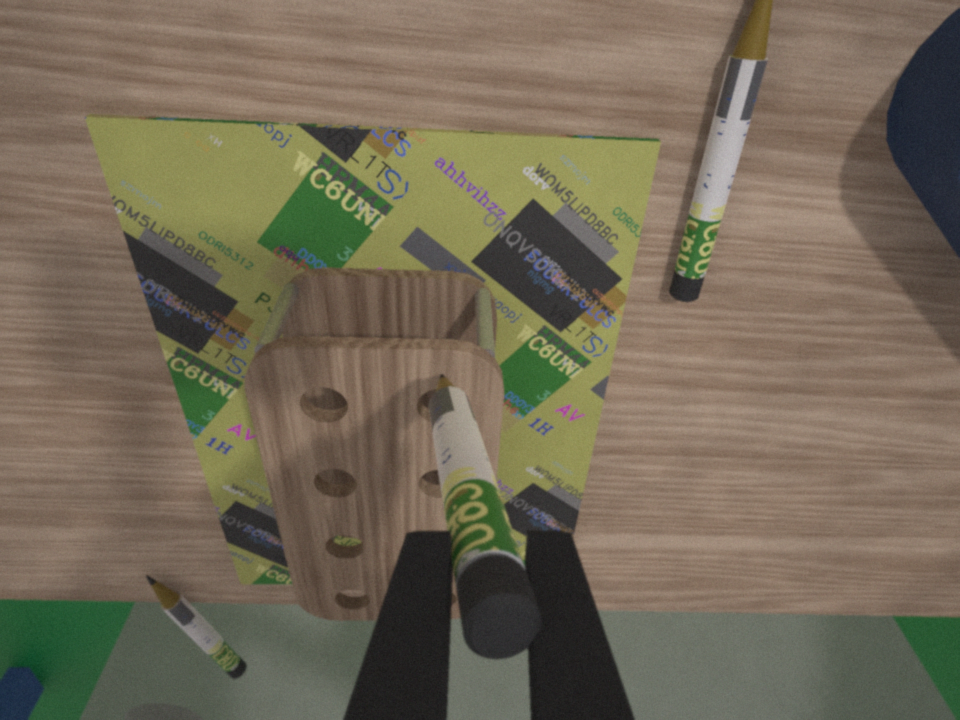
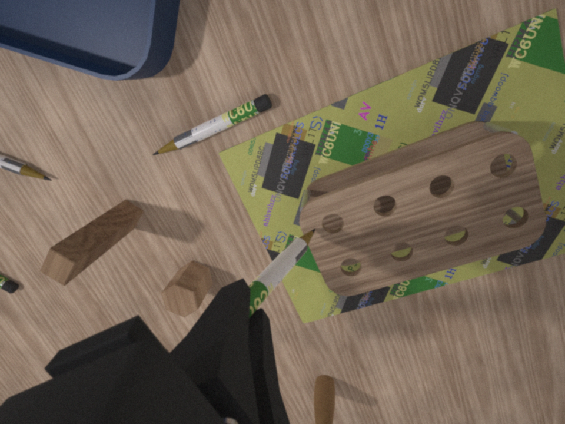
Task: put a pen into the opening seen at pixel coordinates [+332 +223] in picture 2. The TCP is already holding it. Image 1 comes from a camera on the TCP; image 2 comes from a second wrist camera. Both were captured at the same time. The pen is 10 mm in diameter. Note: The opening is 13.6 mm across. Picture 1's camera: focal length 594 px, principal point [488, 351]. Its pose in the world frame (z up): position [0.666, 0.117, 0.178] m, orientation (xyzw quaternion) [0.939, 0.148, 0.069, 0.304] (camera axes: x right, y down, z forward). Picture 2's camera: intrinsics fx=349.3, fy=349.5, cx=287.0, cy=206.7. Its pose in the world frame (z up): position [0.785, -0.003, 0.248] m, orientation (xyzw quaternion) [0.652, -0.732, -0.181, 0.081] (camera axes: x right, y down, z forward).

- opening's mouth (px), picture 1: [440, 406]
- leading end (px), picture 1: [442, 375]
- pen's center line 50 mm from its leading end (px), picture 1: [461, 457]
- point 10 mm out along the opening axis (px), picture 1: [439, 430]
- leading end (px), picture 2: [314, 229]
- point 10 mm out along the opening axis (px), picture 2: [332, 230]
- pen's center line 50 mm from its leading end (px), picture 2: [277, 270]
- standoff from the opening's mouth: 0 mm
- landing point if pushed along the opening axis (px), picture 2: [314, 229]
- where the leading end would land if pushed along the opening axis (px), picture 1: [442, 374]
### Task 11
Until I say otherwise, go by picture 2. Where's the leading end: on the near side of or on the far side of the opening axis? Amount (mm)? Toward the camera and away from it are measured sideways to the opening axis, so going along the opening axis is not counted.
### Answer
far side, 4 mm
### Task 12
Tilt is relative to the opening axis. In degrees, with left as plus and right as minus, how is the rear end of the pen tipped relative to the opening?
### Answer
+20°
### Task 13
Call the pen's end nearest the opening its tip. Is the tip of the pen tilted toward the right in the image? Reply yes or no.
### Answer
yes
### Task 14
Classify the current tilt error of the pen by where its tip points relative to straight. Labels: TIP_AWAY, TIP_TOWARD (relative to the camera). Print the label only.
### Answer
TIP_TOWARD
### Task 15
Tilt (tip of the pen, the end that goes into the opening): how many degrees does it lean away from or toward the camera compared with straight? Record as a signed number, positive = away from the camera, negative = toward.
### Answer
-3°
